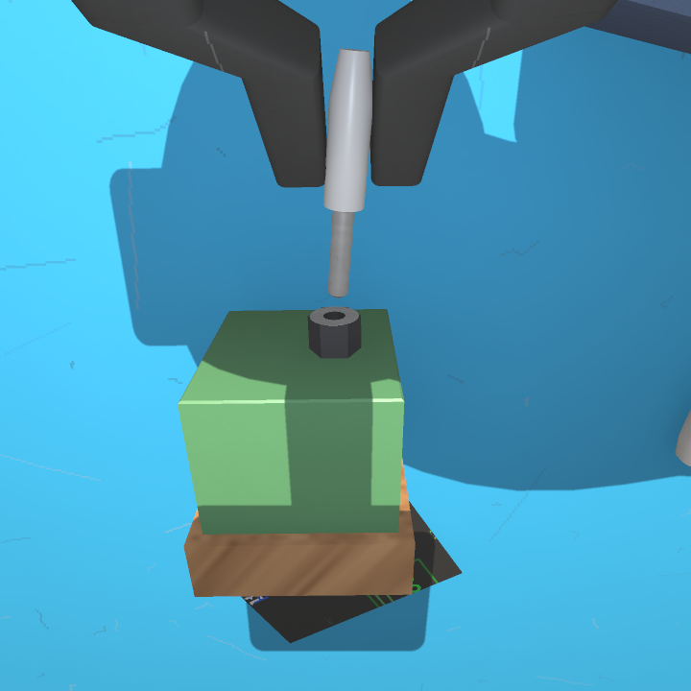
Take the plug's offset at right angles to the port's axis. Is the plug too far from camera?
Yes
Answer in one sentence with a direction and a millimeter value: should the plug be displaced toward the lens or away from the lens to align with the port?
It should be displaced 2.1 mm toward the lens.
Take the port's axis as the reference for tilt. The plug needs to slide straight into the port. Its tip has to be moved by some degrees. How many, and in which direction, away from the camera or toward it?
6 degrees, toward the camera.
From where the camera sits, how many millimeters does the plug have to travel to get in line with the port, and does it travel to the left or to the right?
0.8 mm, to the left
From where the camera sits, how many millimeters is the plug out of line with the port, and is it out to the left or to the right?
0.8 mm, to the right
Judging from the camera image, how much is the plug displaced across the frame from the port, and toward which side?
0.8 mm toward the right
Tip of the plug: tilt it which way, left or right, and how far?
5° to the right
